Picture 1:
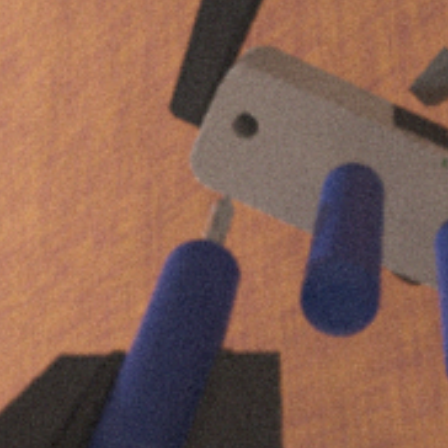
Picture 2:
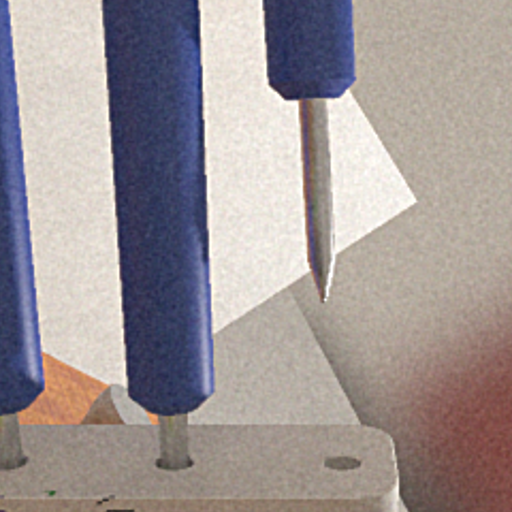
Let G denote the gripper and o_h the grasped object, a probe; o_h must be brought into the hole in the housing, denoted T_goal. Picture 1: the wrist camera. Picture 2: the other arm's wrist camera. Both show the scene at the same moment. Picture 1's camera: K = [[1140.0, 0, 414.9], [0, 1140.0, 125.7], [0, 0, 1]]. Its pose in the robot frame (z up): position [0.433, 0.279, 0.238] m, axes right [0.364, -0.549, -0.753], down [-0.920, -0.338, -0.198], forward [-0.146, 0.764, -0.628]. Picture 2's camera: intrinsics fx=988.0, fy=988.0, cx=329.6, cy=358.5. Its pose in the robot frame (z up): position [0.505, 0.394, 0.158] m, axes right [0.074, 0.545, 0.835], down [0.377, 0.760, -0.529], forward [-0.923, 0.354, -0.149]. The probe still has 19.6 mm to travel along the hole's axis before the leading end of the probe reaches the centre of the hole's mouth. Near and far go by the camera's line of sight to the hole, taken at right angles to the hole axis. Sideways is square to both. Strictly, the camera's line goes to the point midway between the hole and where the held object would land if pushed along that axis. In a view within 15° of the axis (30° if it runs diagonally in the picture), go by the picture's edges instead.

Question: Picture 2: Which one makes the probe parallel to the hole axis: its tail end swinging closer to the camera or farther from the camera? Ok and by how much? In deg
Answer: Closer, 5°
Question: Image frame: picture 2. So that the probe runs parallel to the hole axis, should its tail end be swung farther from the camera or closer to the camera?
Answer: Closer
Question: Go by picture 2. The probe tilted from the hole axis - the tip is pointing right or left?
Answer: Right
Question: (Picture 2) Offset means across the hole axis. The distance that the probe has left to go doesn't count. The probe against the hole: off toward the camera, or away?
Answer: away
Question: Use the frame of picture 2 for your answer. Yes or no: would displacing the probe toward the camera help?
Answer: Yes
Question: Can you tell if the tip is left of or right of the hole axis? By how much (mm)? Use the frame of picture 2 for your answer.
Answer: Left, 2.4 mm
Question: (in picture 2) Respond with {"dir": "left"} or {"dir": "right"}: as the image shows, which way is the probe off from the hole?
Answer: {"dir": "left"}
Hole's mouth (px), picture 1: [245, 126]
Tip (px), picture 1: [227, 195]
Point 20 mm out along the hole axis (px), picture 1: [229, 157]
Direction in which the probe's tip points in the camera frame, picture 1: [-0.02, -0.34, 0.94]
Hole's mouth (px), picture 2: [342, 461]
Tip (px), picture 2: [323, 302]
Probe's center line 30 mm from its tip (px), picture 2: [310, 59]
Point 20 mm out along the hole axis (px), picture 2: [342, 311]
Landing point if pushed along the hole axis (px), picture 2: [324, 443]
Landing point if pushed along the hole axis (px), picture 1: [243, 162]
